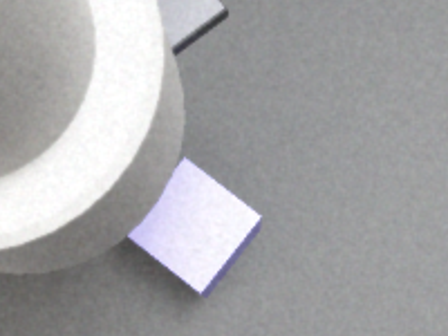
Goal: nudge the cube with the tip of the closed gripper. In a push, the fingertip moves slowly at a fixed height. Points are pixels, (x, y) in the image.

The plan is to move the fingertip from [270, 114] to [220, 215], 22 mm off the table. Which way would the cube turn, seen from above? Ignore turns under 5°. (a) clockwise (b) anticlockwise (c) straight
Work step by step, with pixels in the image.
In the image, it goes mostly down.
The center of mass is at [196, 230].
The push's line passes right of the center of mass.
Pushing down, right of the center of mass, turns it clockwise.
Answer: a
